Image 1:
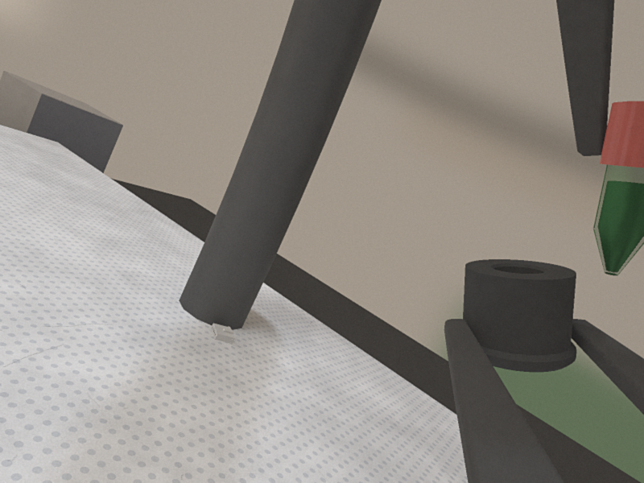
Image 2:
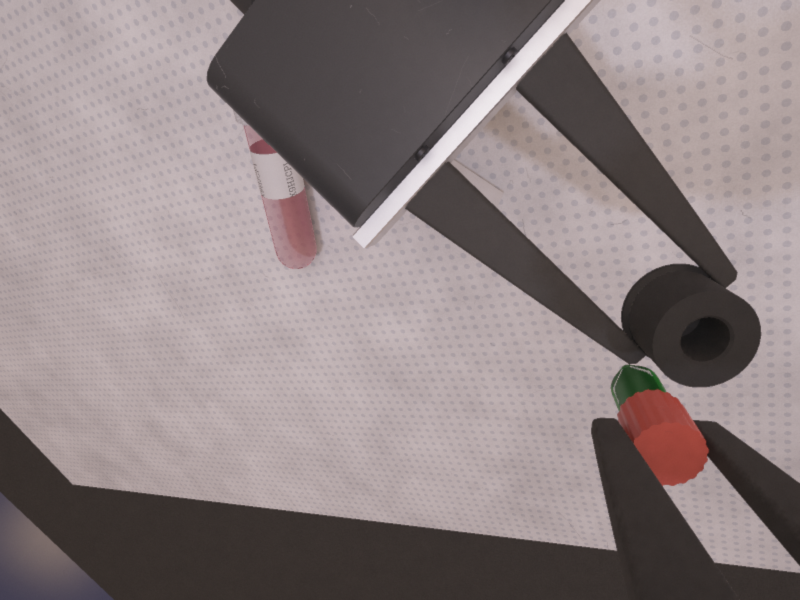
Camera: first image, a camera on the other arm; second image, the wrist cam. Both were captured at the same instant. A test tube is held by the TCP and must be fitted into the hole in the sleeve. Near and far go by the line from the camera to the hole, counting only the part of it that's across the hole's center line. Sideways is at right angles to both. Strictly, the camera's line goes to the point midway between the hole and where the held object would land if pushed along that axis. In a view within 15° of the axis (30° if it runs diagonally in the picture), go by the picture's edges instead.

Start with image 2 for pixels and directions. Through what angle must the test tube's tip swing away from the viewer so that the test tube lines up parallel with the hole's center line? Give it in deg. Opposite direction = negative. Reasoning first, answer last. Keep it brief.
If it were straight, the test tube would be seen about 31° from end-on
It's seen about 27° from end-on
Its tail end leans 31 - 27 = 4° toward the viewer, so its tip points away from the viewer
=> -4
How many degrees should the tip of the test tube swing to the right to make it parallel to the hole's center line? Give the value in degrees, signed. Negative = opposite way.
-4
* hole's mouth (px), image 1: (518, 268)
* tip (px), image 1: (611, 274)
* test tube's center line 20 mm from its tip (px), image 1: (628, 197)
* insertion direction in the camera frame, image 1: [0.00, 0.99, 0.14]
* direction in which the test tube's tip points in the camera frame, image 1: [-0.07, 0.97, 0.23]
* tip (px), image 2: (626, 369)
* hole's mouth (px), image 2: (706, 340)
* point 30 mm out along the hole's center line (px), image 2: (768, 392)
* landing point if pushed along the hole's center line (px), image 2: (626, 369)
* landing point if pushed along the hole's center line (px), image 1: (611, 275)
